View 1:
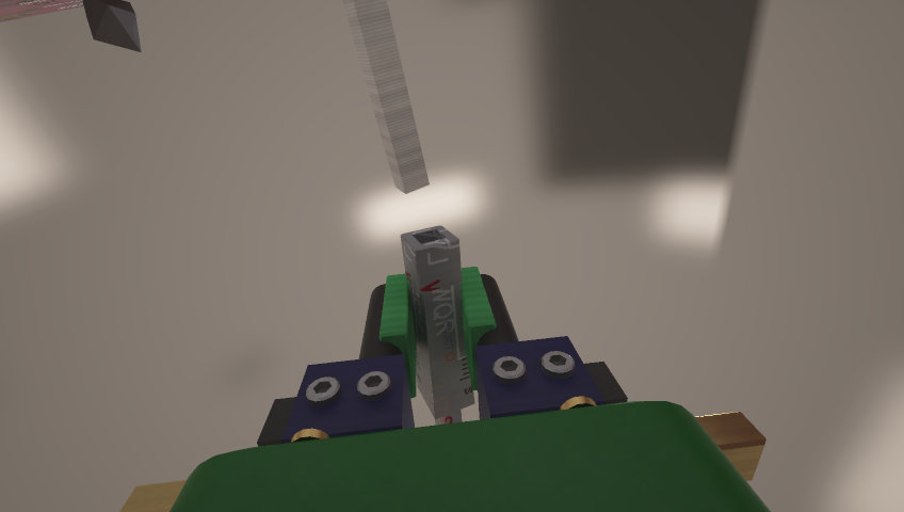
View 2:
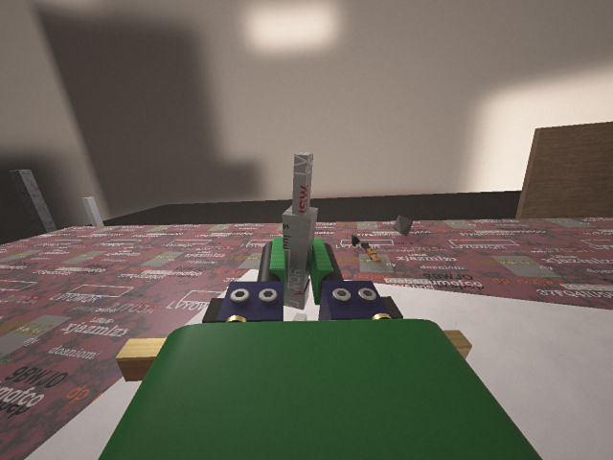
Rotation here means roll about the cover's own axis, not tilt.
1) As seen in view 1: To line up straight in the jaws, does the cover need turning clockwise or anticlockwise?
clockwise
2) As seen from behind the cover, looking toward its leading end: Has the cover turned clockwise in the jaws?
yes
